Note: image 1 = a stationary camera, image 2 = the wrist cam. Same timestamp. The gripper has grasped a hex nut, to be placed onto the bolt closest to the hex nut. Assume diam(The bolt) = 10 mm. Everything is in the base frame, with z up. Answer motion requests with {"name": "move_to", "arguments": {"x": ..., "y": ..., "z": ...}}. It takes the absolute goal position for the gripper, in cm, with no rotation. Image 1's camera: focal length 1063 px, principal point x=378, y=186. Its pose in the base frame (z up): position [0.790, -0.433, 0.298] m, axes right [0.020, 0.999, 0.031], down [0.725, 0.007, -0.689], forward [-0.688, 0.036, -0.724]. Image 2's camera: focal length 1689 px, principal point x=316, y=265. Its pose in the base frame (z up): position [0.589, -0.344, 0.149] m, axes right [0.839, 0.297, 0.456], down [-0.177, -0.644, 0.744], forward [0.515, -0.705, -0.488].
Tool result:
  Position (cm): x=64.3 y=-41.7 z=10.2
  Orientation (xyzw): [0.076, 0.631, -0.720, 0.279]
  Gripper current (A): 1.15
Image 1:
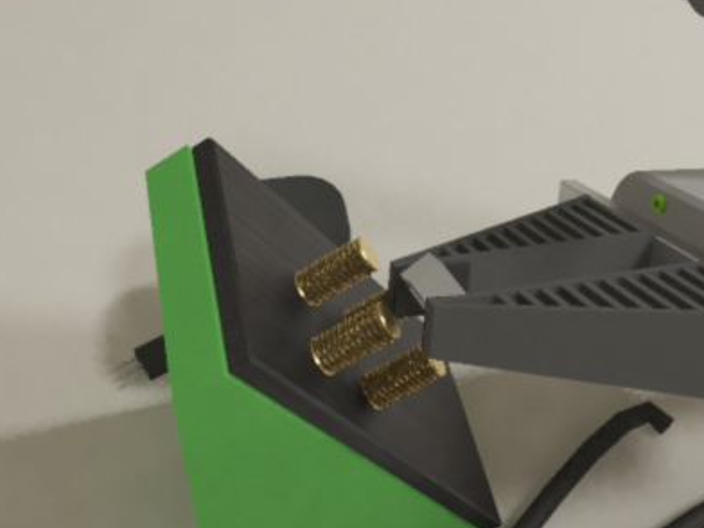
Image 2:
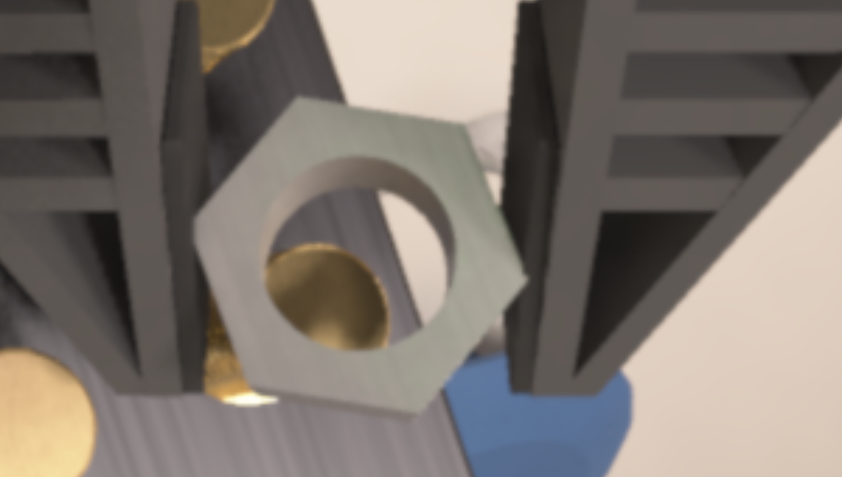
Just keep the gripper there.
{"name": "move_to", "arguments": {"x": 64.3, "y": -41.7, "z": 10.2}}
